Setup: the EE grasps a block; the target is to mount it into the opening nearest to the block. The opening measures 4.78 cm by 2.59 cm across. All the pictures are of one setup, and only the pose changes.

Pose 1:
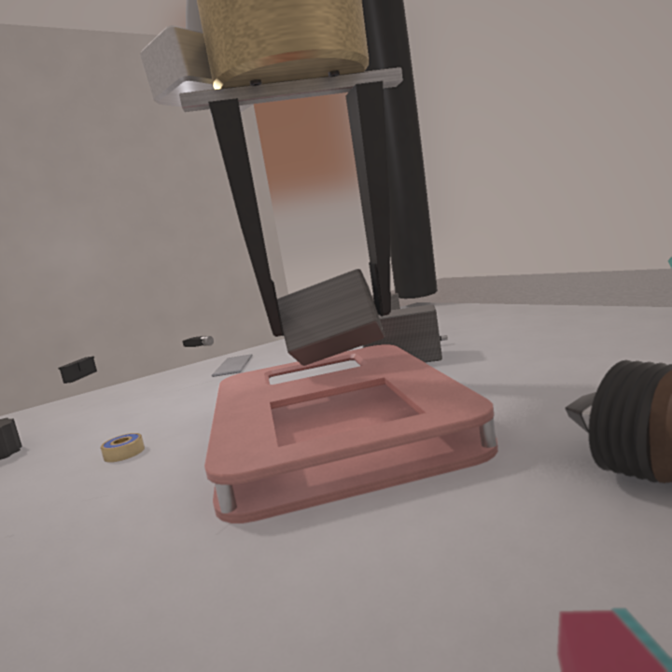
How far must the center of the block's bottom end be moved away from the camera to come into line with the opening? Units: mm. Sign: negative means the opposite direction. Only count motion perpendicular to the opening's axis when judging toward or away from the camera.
12

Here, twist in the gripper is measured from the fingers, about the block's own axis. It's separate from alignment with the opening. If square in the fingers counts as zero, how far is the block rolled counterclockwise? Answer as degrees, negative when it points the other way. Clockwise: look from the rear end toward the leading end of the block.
-19

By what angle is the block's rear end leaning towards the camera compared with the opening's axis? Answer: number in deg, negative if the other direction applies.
-34

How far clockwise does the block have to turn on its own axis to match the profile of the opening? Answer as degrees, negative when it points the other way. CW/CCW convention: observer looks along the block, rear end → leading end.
-19

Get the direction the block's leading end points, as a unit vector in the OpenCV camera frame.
[0.25, 0.88, -0.40]

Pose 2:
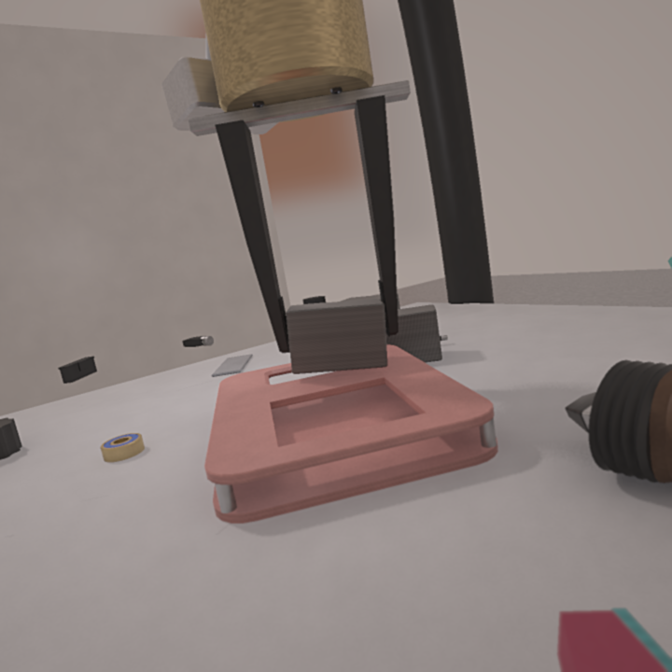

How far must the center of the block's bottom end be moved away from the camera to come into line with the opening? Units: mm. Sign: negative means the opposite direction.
12

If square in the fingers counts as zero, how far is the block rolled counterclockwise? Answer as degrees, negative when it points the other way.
0

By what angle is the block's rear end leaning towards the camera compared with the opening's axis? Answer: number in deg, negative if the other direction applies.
0

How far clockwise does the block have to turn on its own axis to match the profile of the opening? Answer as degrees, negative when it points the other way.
-10

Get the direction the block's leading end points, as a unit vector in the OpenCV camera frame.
[0.08, 0.98, 0.18]

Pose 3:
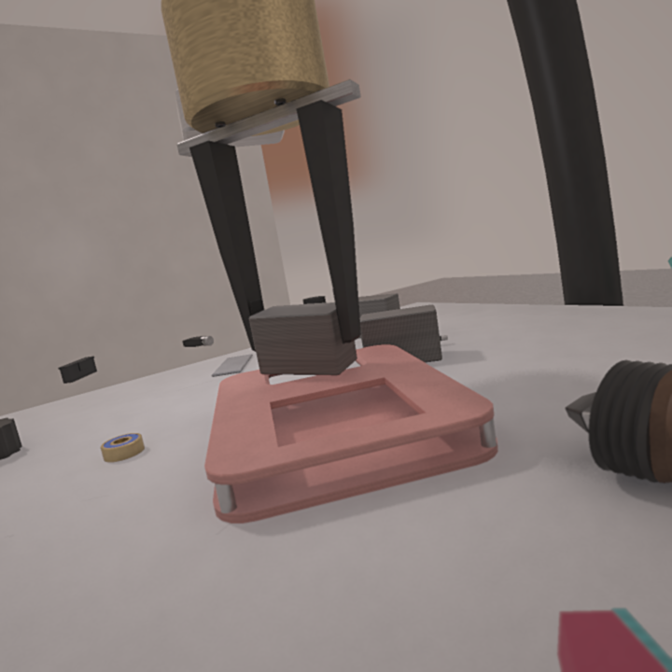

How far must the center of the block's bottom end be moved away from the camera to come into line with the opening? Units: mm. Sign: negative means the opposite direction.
4

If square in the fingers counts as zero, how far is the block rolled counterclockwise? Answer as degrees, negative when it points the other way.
0

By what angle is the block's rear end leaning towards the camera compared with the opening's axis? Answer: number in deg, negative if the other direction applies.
4

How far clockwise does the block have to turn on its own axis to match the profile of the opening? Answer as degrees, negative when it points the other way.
-36

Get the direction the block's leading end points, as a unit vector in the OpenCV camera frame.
[0.15, 0.95, 0.26]

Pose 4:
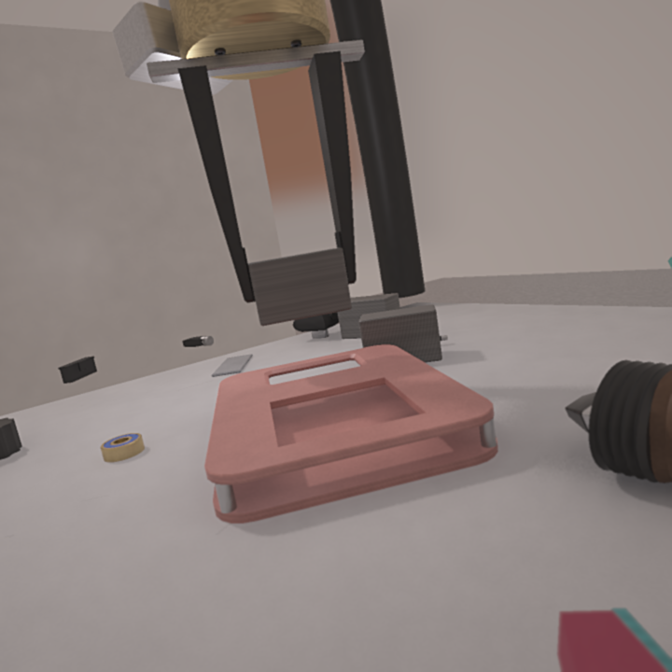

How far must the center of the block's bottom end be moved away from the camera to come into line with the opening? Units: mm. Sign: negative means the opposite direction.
0

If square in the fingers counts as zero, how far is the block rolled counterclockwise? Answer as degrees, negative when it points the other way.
0

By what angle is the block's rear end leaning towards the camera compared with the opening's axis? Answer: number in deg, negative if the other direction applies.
0

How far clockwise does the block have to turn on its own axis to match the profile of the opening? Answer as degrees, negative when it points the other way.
0

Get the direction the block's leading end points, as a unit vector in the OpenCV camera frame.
[0.16, 0.97, 0.19]

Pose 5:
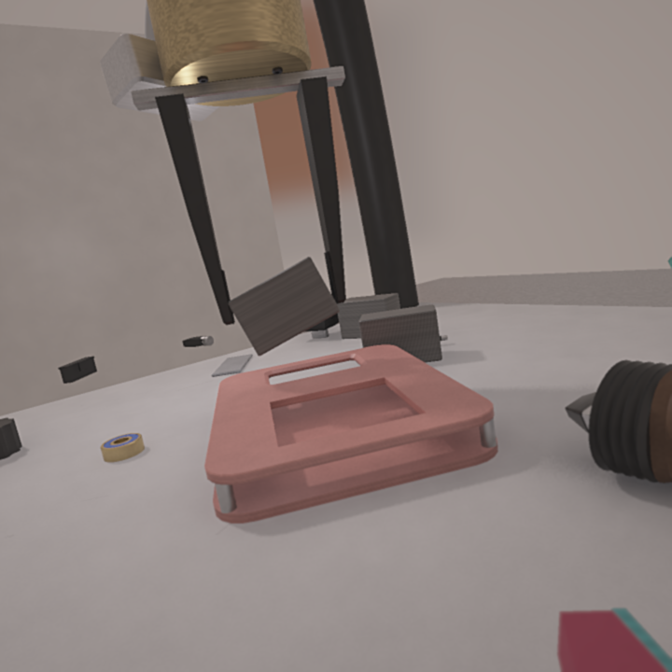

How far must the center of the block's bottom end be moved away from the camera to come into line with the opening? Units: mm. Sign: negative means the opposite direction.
2

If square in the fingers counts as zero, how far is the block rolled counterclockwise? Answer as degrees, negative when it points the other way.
-8

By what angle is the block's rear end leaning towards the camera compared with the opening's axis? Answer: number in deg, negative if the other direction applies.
-7

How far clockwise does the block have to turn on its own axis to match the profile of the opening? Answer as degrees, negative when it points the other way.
-6

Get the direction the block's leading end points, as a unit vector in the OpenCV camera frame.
[0.49, 0.87, 0.09]

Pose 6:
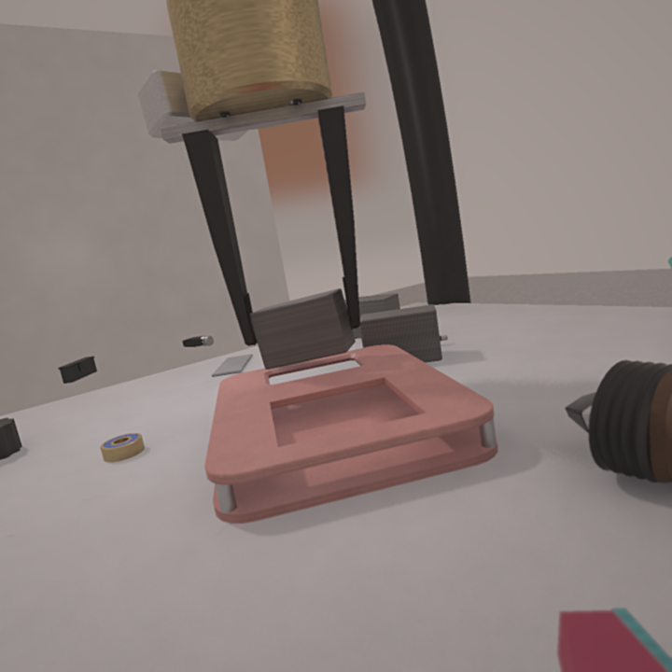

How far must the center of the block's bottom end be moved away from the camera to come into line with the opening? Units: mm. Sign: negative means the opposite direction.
-6

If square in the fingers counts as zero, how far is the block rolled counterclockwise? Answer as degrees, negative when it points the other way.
-14

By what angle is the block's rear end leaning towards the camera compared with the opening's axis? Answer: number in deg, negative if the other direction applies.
-2

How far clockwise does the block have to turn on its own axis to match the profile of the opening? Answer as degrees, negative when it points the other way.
-24

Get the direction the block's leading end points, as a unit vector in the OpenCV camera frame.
[0.26, 0.95, 0.15]
